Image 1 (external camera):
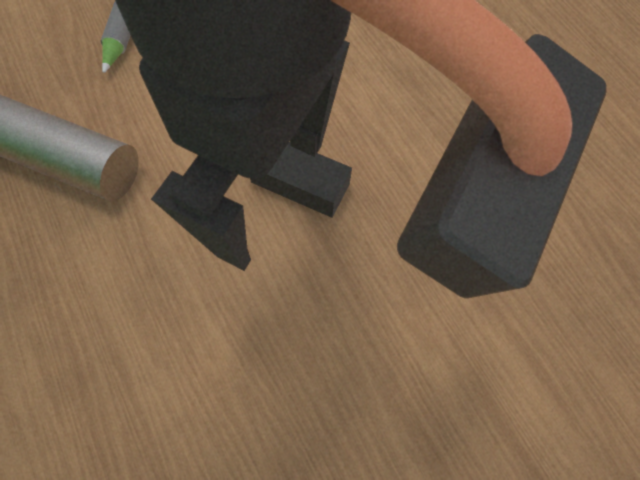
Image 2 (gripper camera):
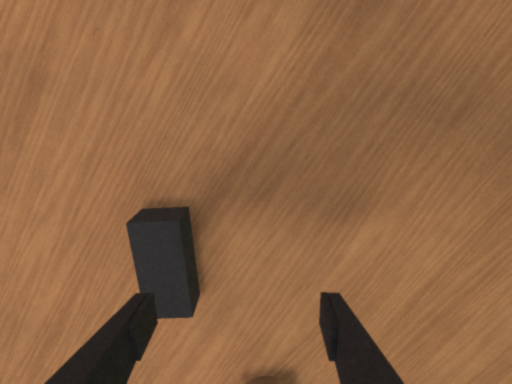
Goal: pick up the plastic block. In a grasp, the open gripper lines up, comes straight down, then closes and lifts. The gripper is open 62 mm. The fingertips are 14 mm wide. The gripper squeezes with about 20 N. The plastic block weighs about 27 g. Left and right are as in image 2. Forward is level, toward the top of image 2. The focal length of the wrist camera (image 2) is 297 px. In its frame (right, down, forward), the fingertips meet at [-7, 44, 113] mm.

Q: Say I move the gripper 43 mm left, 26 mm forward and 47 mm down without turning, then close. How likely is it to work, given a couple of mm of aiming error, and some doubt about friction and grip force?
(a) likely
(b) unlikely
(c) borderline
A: c

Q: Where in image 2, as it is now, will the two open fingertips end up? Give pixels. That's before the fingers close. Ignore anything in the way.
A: [99, 202] and [220, 201]

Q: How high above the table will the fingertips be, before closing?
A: 11 mm

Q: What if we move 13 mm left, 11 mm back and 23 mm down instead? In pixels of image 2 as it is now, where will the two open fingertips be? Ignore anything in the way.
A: [147, 293] and [280, 292]
